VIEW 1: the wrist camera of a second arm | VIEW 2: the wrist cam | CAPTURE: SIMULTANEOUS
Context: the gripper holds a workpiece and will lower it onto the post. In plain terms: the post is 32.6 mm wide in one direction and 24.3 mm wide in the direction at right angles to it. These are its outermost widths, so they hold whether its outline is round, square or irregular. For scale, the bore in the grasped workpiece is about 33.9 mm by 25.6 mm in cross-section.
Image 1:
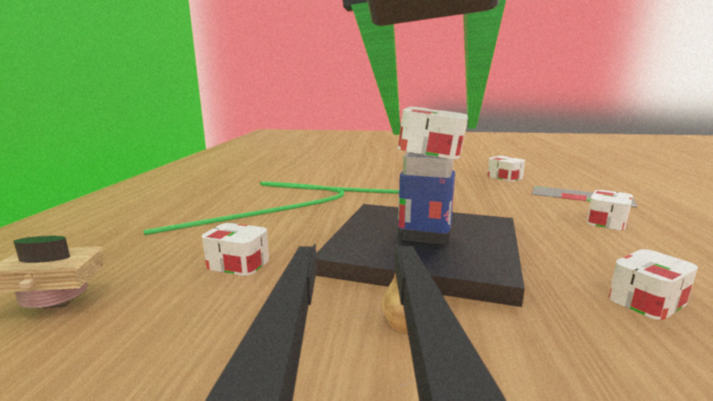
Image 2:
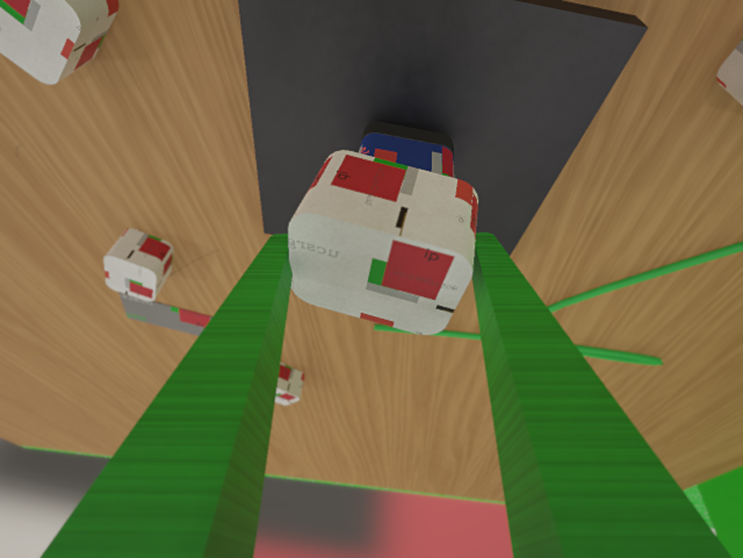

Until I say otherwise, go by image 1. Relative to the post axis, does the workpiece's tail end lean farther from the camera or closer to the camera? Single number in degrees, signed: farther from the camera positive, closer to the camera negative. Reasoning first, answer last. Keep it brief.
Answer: If it were straight, the workpiece would be seen about 80° from end-on
It's seen about 78° from end-on
Its tail end leans 80 - 78 = 2° closer to the camera, so its leading end points farther from the camera
Final answer: -2
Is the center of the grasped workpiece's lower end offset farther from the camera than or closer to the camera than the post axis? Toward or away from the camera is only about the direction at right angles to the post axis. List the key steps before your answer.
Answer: Image 1: leading end at (429, 150), post at (428, 154)
Image 2: leading end at (393, 213), post at (392, 263)
Let g be the gap along the axis, d the offset away from image 1's camera, and s the offset to the right in image 1
s ≈ 0.5 mm
In image 1 it looks 2.8 mm out along the axis: 0.98 g + 0.19 d = 2.8
In image 2 it looks -12.7 mm out along the axis: 0.74 g + 0.67 d + 0.02 s = -12.7
Solving: g = 8.3 mm, d = -28.2 mm
Final answer: closer
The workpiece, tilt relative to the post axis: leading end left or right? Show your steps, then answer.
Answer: Leading end at (429, 150)
20 mm back along its center line: (435, 118)
If it were straight, that would be at (431, 118)
The difference has a component of 3.7 px right
At about 1.66 px/mm, that's 3.7 / 1.66 = 2.2 mm
Its tail end leans asin(2.2 / 20) = 6° that way, so its leading end points left
Final answer: left
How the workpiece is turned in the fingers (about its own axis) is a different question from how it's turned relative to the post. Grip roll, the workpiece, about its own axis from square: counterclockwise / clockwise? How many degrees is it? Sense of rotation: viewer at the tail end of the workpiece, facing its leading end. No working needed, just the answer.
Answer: clockwise, 10°
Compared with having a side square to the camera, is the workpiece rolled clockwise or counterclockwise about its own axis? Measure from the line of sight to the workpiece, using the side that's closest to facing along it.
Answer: clockwise
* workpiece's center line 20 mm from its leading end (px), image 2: (376, 269)
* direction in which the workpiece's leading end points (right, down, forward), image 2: [0.22, -0.72, 0.66]
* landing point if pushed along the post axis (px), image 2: (395, 194)
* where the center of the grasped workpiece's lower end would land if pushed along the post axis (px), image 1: (429, 163)
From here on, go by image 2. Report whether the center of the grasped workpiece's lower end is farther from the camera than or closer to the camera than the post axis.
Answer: closer
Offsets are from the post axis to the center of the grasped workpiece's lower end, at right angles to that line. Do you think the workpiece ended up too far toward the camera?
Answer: Yes
